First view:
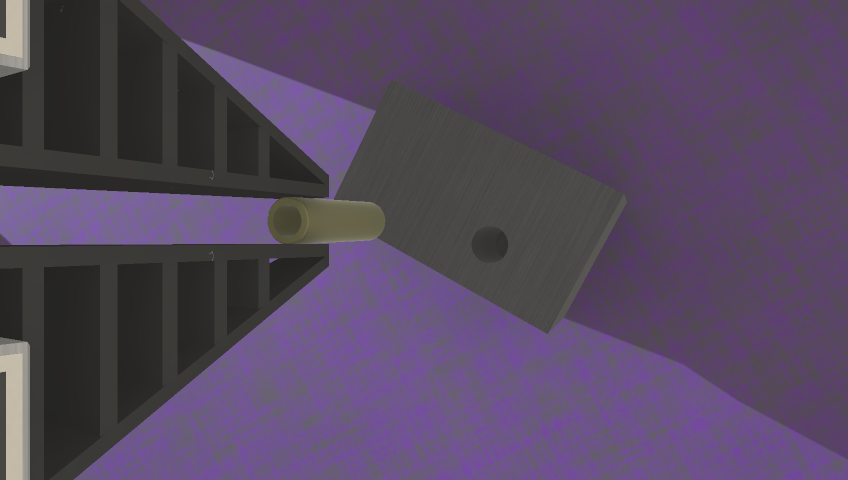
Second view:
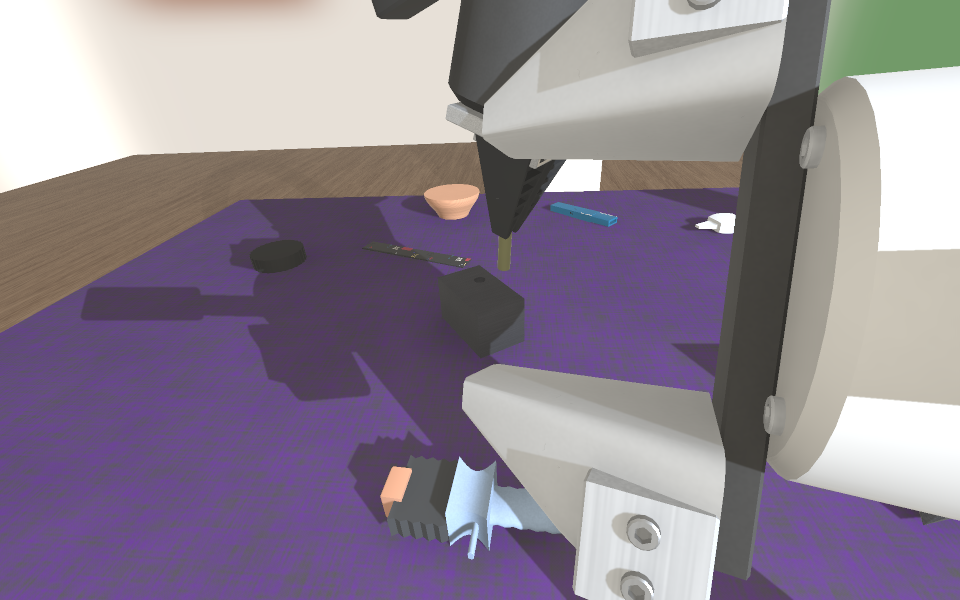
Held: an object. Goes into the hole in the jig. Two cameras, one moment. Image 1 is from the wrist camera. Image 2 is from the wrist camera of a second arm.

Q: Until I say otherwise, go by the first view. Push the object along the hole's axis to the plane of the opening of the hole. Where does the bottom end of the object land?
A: (393, 223)
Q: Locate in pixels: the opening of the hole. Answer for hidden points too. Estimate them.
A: (489, 244)
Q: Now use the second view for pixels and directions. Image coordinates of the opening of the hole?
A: (479, 279)
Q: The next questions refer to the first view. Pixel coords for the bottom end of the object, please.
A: (367, 221)
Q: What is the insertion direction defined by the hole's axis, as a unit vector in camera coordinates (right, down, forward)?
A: [0.29, 0.00, 0.96]
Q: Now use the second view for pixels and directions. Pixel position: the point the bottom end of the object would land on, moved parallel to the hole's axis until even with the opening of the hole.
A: (504, 290)
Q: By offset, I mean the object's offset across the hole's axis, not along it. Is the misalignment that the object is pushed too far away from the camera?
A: No
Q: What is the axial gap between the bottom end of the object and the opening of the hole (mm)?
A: 16.1 mm
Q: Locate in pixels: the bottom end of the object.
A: (503, 267)
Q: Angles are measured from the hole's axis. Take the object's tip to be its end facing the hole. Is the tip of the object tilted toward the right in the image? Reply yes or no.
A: no
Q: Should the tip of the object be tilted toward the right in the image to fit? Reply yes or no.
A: yes
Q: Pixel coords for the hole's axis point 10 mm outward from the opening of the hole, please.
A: (478, 266)
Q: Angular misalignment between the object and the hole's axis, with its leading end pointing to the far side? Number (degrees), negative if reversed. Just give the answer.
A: +1
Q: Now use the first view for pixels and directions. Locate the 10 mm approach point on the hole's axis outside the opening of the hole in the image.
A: (479, 244)
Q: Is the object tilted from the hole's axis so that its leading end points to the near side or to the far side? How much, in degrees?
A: near side, 4°
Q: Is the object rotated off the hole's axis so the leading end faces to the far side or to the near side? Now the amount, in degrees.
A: near side, 4°
